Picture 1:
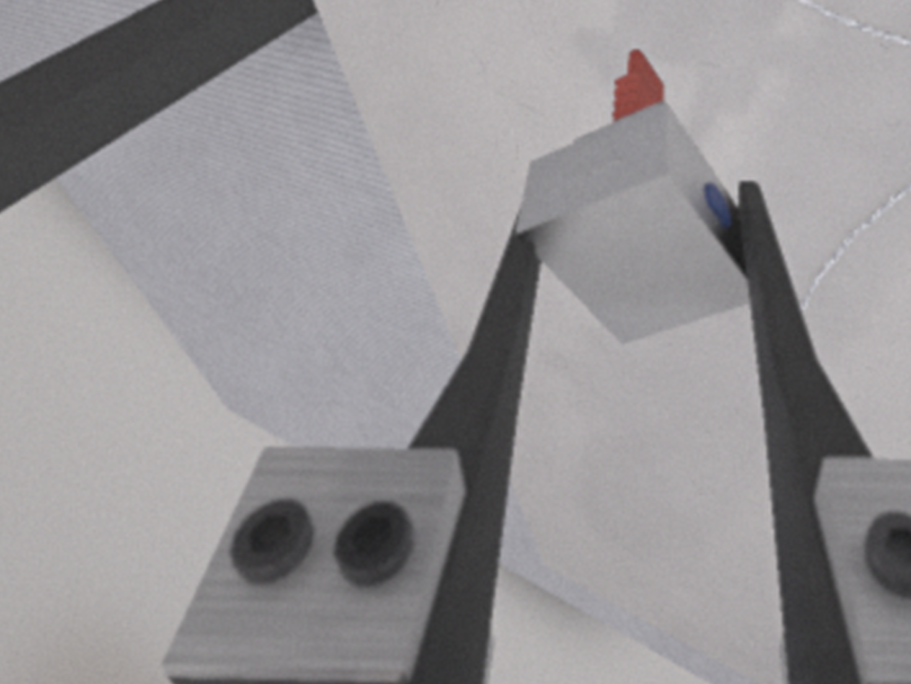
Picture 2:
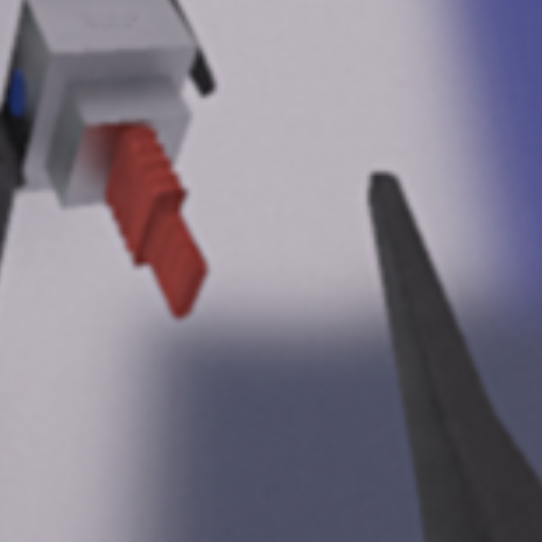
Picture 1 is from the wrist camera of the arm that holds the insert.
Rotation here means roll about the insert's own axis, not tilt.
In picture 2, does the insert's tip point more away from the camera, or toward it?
Toward
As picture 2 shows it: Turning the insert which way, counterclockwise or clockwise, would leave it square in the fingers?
Counterclockwise
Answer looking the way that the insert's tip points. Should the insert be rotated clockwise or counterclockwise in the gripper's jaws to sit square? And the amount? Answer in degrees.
30° clockwise
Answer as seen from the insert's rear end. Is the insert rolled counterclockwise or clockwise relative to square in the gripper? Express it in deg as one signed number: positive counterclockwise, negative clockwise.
30
